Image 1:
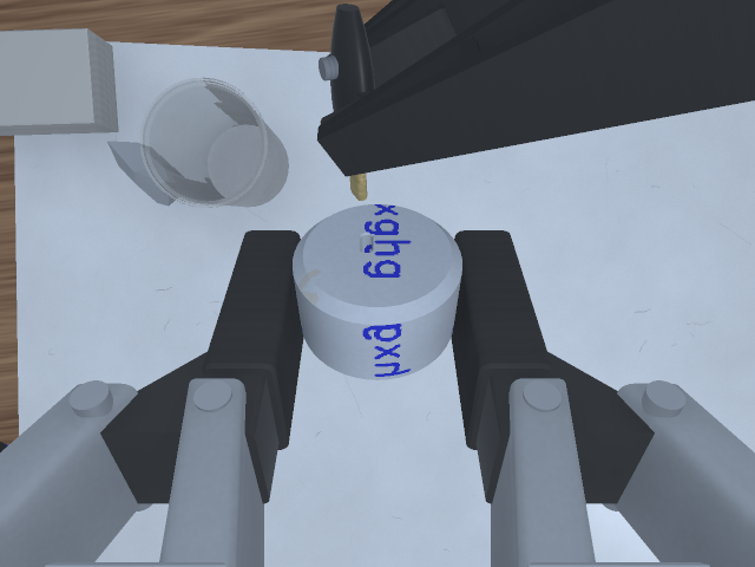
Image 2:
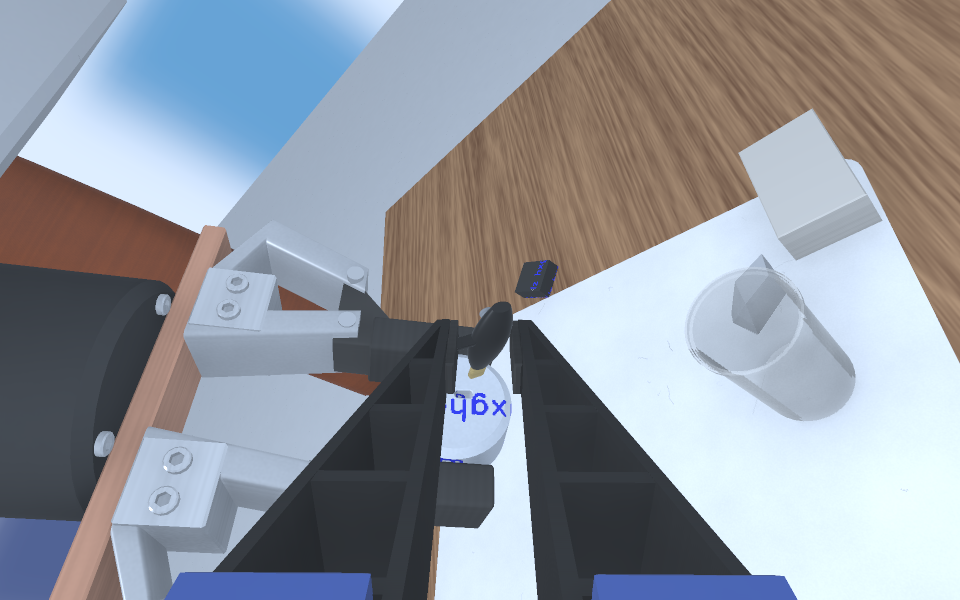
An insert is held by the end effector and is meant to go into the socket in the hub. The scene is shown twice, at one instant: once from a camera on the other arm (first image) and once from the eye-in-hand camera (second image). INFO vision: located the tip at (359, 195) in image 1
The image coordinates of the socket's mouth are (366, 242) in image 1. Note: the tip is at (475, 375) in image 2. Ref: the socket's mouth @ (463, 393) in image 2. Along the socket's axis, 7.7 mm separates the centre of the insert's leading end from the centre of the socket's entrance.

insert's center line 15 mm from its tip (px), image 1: (353, 100)
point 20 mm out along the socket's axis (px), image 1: (364, 133)
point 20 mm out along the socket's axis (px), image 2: (467, 351)
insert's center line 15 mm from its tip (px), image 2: (488, 339)
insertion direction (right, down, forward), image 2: [-0.08, 0.59, 0.80]
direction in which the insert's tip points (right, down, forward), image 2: [-0.20, 0.60, 0.77]
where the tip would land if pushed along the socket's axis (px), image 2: (473, 390)
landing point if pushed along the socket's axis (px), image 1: (360, 233)
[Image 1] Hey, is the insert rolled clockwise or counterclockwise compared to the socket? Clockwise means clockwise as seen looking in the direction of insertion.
counterclockwise
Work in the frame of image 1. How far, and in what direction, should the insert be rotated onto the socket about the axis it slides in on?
25 degrees clockwise
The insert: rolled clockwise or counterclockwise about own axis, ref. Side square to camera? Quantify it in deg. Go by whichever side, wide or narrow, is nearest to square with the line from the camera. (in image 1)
22° counterclockwise
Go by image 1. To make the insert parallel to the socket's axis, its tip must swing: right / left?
left
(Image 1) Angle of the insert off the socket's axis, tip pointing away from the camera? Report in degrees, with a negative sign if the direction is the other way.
-7
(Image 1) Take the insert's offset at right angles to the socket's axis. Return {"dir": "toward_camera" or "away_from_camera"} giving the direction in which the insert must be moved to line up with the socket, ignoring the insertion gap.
{"dir": "toward_camera"}
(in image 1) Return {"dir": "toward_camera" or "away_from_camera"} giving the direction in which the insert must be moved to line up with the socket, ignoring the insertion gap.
{"dir": "toward_camera"}
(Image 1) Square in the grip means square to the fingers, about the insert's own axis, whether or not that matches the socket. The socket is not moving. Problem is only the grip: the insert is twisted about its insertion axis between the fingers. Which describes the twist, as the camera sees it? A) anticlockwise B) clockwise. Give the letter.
A
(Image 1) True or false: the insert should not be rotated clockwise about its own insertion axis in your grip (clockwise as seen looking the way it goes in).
False
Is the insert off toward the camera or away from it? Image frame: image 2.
away
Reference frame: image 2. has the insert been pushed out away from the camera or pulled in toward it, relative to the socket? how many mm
pushed out away from the camera, 1 mm
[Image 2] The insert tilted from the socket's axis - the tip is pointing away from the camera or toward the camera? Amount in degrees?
2° toward
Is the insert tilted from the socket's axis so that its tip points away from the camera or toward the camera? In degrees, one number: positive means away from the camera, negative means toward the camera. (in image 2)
-2
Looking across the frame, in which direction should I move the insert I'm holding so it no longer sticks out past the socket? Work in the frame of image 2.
To the left.
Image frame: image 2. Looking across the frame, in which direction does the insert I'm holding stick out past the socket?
To the right.
